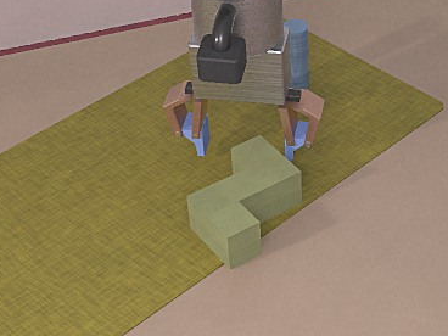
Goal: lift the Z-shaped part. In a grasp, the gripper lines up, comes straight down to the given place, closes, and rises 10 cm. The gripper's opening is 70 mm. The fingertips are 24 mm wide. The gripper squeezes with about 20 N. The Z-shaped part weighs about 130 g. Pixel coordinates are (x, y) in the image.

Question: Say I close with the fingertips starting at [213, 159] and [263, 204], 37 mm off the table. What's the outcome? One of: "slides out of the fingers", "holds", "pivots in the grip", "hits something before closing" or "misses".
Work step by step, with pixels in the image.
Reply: Way in: clear.
Between the pads: nothing. They close 3 mm short of it.
Answer: misses
